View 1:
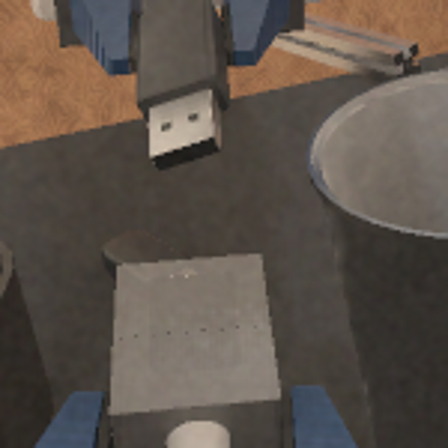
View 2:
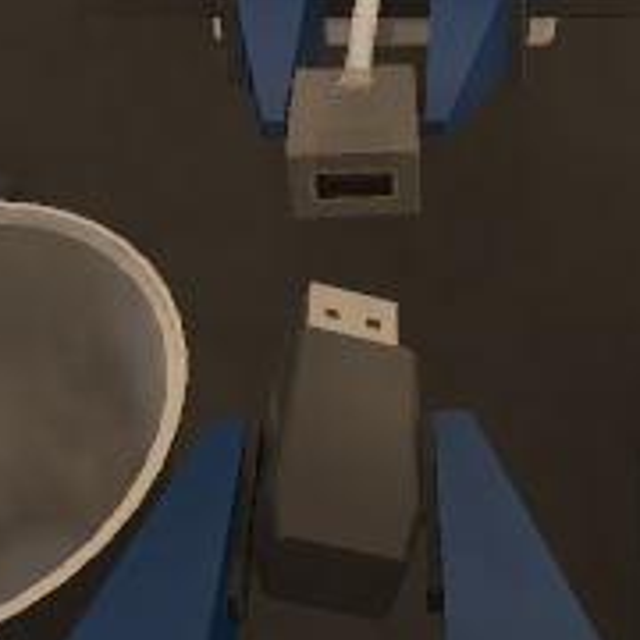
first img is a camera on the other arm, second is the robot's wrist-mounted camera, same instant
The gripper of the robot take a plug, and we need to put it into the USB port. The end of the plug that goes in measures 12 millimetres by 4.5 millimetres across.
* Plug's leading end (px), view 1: (185, 154)
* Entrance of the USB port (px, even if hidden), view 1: (191, 290)
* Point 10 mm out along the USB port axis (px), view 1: (189, 240)
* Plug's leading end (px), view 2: (349, 305)
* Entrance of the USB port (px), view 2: (354, 185)
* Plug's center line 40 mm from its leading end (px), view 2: (335, 562)
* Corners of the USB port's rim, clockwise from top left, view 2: (314, 174), (392, 171), (394, 195), (316, 198)
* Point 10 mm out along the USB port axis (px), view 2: (353, 227)
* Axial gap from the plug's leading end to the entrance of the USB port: 28.0 mm
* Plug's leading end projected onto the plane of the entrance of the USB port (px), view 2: (353, 172)
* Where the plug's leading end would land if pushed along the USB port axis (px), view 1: (191, 278)
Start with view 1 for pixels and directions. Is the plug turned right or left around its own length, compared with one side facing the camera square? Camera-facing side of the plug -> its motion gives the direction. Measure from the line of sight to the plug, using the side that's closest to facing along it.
Left
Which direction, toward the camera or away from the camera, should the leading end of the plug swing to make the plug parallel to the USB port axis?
Toward
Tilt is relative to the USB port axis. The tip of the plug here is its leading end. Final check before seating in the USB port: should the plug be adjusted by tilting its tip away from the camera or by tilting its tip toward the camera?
It should be adjusted by tilting its tip 8° toward the camera.
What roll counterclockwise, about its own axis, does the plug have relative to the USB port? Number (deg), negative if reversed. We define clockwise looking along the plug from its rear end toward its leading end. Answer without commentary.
-19
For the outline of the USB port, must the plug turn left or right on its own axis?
Right
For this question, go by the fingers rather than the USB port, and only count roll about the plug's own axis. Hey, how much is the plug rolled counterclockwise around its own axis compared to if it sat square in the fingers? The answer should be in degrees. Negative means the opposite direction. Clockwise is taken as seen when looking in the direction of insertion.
-19
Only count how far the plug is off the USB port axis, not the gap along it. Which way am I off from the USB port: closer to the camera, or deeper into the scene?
Closer to the camera.
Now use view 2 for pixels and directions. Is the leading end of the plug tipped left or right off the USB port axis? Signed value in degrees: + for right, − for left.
+1
